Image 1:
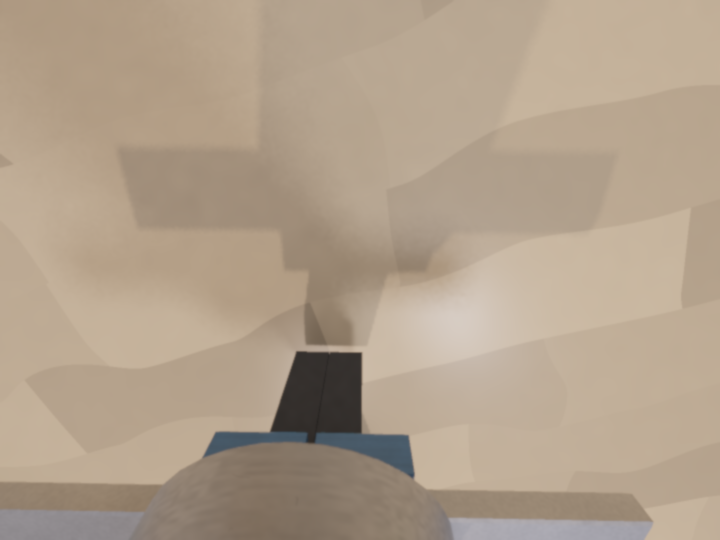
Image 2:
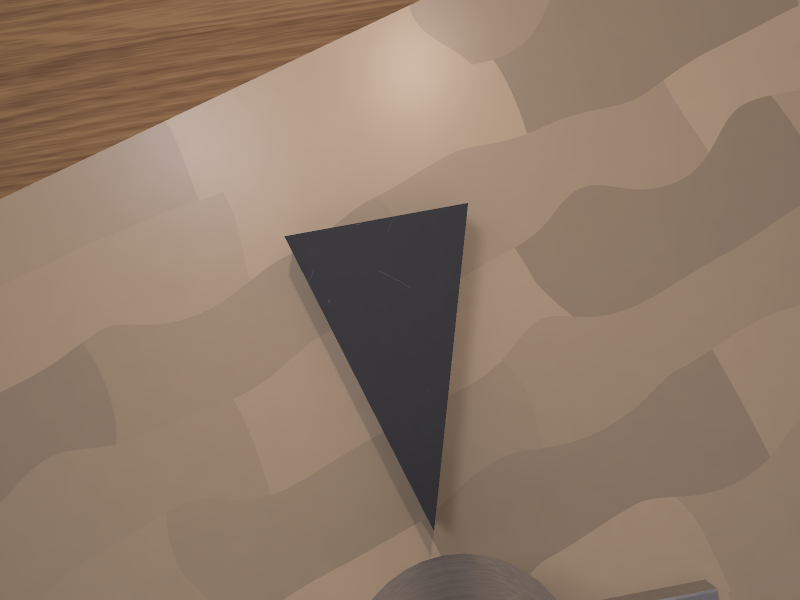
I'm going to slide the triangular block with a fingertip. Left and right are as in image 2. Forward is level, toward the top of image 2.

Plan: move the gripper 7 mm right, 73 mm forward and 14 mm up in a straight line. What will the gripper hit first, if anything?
The triangular block
